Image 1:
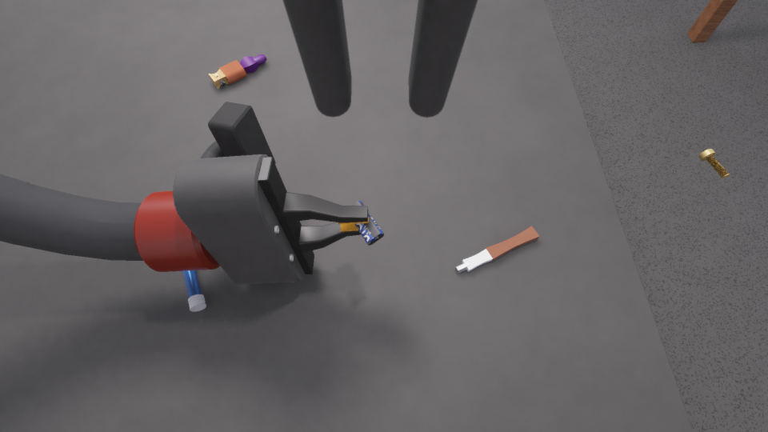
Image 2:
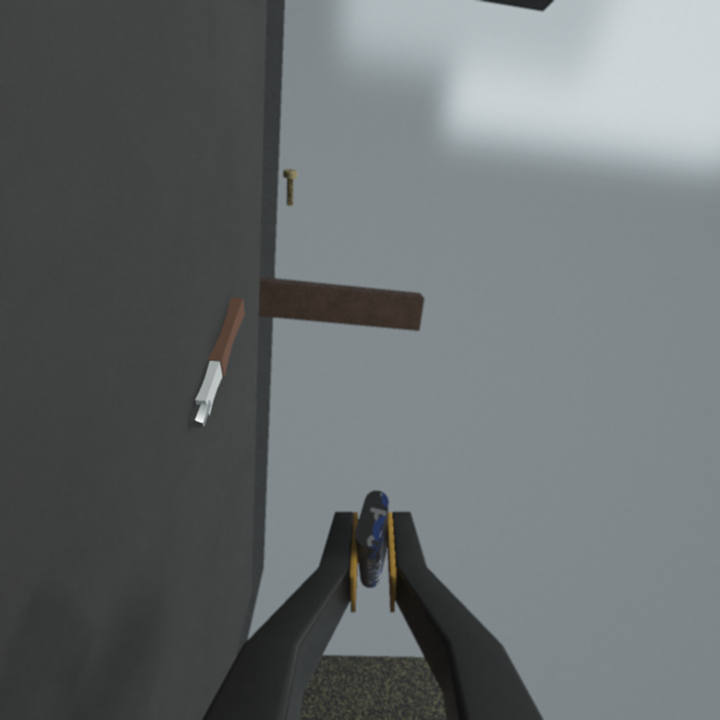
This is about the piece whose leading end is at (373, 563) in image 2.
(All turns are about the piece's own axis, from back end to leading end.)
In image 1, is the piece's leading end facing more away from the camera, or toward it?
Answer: Toward

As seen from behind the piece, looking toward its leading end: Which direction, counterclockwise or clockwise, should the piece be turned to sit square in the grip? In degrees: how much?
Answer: Counterclockwise, 15.4°

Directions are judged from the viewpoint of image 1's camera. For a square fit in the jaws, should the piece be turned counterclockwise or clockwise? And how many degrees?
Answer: Clockwise, 15.4°

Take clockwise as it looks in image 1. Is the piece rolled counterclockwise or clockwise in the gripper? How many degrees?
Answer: Counterclockwise, 15.4°

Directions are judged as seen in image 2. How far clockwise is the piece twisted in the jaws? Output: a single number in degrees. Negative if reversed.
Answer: 15.4
